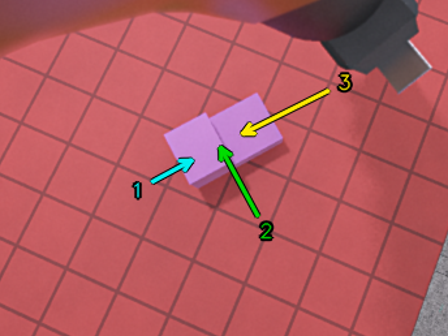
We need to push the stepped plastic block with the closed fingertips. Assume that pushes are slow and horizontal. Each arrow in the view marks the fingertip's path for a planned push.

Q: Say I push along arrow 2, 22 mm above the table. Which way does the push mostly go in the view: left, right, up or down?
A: up

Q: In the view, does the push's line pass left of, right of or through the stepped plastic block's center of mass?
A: Through it

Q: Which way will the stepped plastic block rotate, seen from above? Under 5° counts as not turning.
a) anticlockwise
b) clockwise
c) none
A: c
